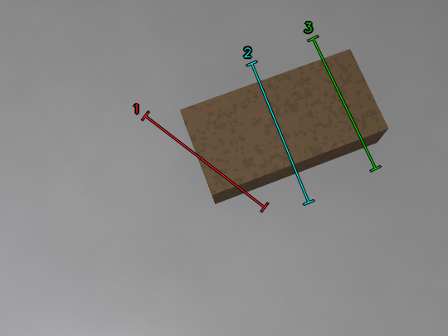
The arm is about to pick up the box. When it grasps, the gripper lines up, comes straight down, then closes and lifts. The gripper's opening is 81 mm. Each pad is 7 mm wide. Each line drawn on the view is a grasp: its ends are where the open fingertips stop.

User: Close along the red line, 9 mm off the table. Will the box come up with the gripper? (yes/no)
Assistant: no
